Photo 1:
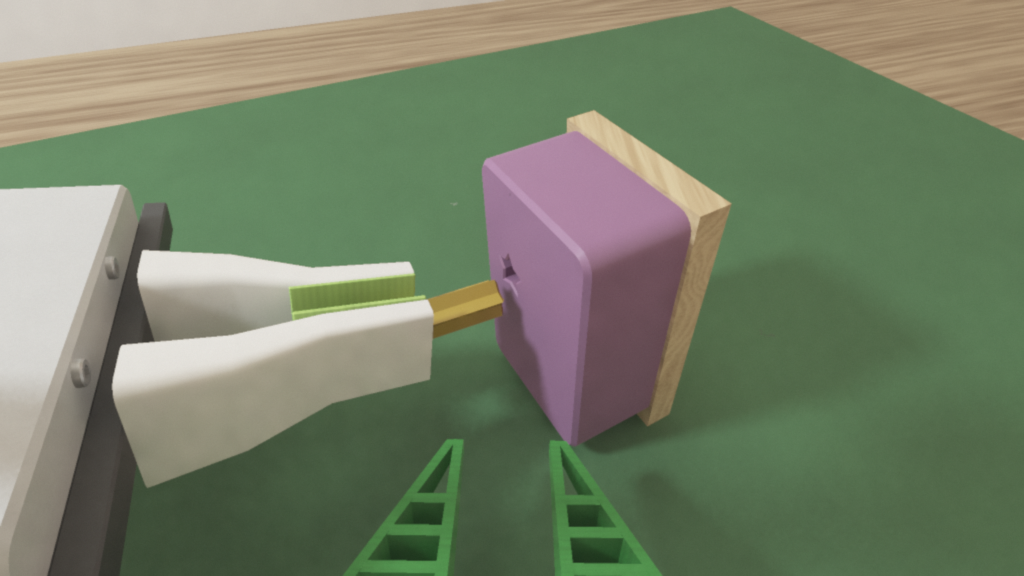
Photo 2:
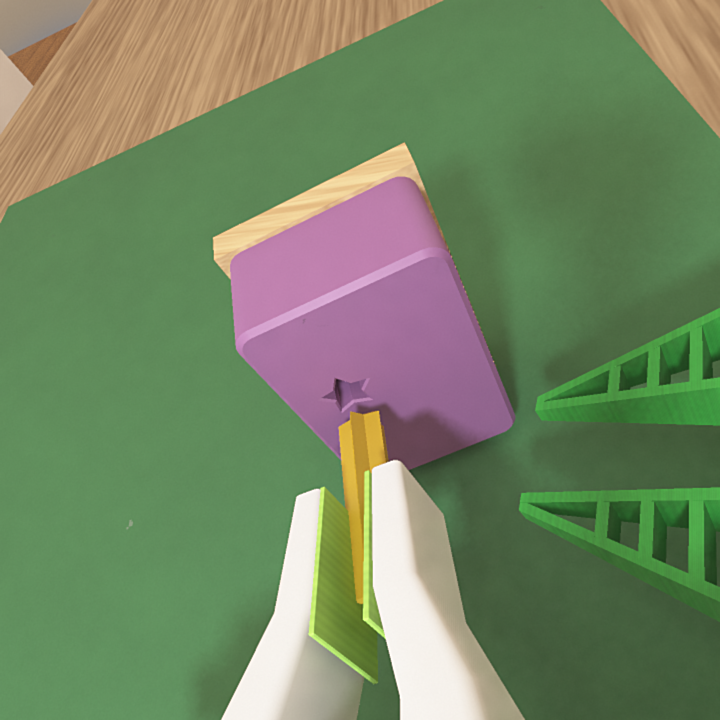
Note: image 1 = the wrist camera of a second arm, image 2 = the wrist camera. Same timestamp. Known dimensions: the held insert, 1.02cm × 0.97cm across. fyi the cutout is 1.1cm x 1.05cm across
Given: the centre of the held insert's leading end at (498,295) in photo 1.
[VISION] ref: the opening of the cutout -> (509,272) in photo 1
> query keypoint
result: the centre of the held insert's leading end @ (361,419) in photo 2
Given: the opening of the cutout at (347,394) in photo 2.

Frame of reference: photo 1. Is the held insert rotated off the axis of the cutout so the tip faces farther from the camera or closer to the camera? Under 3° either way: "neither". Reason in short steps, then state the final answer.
If it were straight, the held insert would be seen about 73° from end-on
It's seen about 77° from end-on
Its back end leans 77 - 73 = 4° farther from the camera, so its tip points closer to the camera
=> closer
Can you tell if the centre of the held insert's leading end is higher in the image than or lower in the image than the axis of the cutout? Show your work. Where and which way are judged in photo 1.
Tip at (498,295), cutout at (509,272)
Gap along the axis ≈ 3.5 mm
Pushed straight in, it lands at (510,290)
Its miss has a component of 16.5 px down in the image
Scale that way ≈ 3.9 px/mm
Offset = 16.5 / 3.9 = 4.2 mm
=> lower
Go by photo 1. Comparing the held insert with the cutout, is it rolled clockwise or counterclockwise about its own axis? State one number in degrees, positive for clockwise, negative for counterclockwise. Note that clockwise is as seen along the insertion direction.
-7
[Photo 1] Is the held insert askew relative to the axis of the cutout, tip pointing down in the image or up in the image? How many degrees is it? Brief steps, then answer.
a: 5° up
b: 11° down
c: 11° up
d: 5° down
Tip at (498,295)
10 mm back along its center line: (462,306)
If it were straight, that would be at (463,309)
The difference has a component of 3.1 px up in the image
At about 3.96 px/mm, that's 3.1 / 3.96 = 0.8 mm
Its back end leans asin(0.8 / 10) = 5° that way, so its tip points down in the image
=> d
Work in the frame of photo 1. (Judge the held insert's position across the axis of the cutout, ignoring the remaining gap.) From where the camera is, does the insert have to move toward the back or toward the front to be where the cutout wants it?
front
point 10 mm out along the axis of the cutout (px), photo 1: (473,287)
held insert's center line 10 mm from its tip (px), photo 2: (366,459)
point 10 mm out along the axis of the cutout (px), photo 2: (355,431)
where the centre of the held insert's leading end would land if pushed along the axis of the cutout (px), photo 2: (358,407)
